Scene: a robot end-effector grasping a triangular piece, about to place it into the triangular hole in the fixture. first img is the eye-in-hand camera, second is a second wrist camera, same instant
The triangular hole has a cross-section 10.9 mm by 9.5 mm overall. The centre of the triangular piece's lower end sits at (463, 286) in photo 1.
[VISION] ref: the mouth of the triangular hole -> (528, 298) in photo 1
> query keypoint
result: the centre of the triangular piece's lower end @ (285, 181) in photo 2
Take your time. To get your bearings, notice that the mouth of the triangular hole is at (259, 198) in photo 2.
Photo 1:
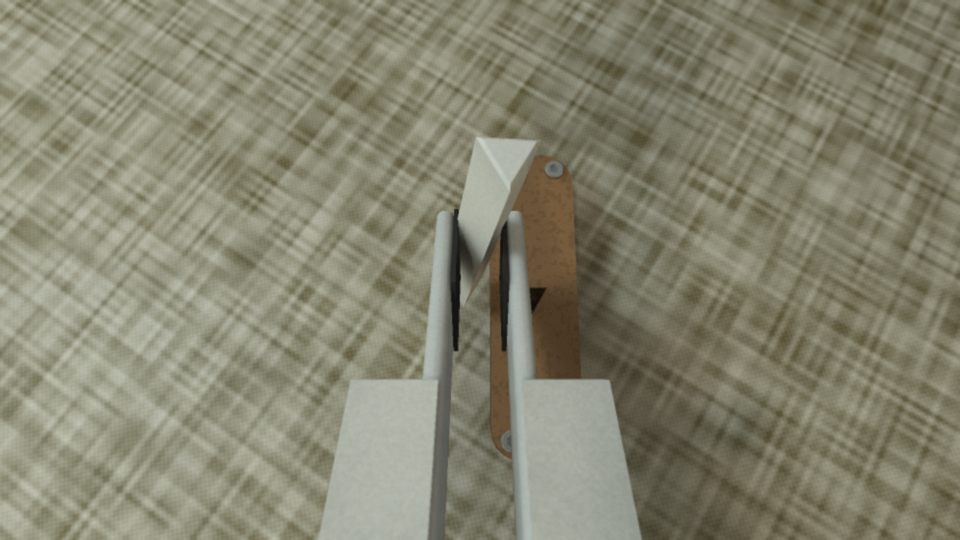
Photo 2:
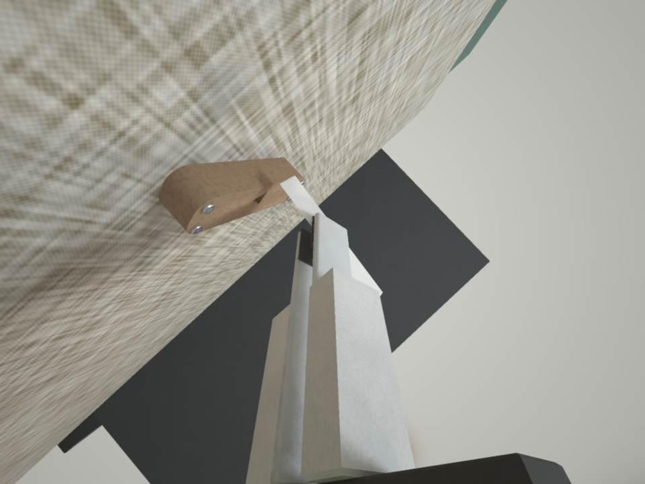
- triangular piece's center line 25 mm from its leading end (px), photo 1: (473, 259)
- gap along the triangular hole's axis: 5.4 mm
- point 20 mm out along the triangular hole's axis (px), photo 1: (534, 279)
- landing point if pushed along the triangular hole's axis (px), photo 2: (278, 174)

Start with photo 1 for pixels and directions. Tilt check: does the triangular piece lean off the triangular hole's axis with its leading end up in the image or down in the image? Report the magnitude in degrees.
0 deg

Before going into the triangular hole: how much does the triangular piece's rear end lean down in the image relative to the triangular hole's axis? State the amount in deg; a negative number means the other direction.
0
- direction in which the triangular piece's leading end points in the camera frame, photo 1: [-0.12, 0.28, 0.95]

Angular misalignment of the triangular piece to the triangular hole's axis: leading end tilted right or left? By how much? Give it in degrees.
7 deg left
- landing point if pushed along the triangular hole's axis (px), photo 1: (464, 291)

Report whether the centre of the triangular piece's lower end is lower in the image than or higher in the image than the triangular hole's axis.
higher

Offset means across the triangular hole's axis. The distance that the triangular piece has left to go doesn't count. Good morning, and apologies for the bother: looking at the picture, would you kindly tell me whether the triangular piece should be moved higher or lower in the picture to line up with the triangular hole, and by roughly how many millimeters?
Lower, by 2.0 mm

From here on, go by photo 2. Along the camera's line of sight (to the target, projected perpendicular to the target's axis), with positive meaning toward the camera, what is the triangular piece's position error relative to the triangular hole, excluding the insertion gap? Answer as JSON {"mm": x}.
{"mm": 8.2}

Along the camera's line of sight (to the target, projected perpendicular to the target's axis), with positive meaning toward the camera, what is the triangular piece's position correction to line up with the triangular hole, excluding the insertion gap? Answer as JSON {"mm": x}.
{"mm": -8.2}

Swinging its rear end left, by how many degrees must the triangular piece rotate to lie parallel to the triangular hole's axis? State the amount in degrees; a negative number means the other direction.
-6

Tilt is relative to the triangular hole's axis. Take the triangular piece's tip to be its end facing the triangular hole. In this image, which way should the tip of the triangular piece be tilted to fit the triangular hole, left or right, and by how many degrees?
Left, 6 degrees
